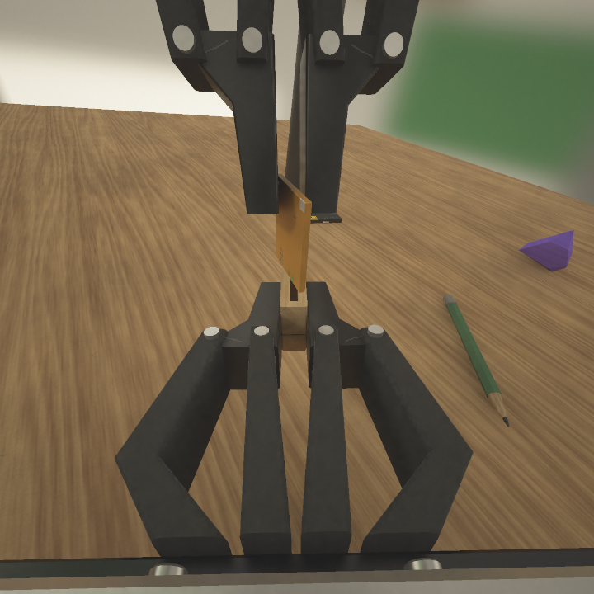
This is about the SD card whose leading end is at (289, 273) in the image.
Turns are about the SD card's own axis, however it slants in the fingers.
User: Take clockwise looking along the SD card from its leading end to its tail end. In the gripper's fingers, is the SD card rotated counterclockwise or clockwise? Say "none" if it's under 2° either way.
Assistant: clockwise
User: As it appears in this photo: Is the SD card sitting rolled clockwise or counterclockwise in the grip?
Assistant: counterclockwise
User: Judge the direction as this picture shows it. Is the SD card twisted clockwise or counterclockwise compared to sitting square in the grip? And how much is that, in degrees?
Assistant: counterclockwise, 18°
